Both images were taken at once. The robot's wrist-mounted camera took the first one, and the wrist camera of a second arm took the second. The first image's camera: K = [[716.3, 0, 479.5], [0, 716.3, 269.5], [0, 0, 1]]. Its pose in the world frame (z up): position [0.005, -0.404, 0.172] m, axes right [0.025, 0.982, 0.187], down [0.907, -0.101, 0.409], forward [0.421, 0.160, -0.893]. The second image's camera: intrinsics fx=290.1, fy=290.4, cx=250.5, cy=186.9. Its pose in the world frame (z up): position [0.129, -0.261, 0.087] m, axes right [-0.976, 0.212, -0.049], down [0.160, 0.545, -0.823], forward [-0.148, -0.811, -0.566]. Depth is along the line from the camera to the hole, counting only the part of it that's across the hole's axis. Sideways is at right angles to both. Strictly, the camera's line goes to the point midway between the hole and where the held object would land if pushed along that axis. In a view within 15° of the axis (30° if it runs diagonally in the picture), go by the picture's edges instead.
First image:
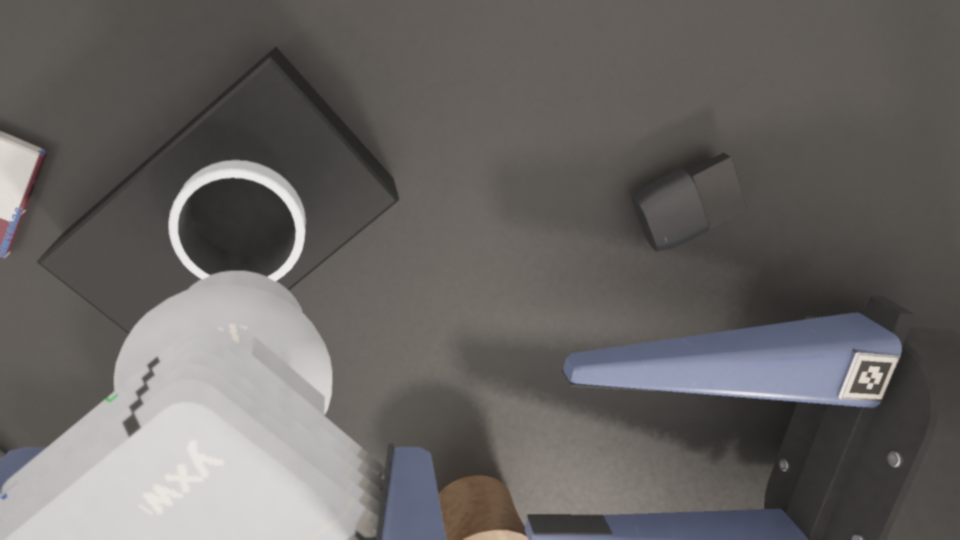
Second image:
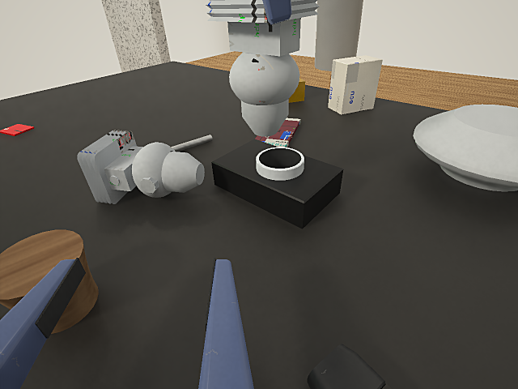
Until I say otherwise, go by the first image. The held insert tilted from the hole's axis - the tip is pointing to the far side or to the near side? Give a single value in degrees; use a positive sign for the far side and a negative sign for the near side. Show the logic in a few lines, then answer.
If it were straight, the held insert would be seen about 28° from end-on
It's seen about 28° from end-on
Its rear end leans 28 - 28 = 0°
Answer: 0
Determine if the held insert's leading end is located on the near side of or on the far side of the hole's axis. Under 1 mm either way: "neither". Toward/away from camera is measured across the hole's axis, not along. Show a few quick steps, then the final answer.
The first image: tip at (245, 305), hole at (237, 231)
The second image: tip at (265, 131), hole at (279, 157)
Let g be the gap along the axis, d the offset away from the first image's camera, and s the offset to the right in the first image
s ≈ 6.4 mm
In the first image it looks 16.7 mm out along the axis: 0.38 g + 0.92 d - 0.04 s = 16.7
In the second image it looks 17.1 mm out along the axis: 0.88 g + 0.04 d - 0.48 s = 17.1
Solving: g = 22.5 mm, d = 9.1 mm
Answer: far side
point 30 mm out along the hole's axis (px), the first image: (222, 279)
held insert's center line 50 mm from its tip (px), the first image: (216, 430)
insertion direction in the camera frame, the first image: [-0.19, -0.41, 0.89]
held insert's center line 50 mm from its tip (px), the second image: (263, 48)
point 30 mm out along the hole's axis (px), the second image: (280, 117)
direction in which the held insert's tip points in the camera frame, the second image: [0.05, 0.82, 0.57]
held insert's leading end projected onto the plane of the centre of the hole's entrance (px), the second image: (266, 161)
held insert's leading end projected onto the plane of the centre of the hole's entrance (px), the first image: (254, 268)
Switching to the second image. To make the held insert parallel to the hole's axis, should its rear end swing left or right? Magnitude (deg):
0°
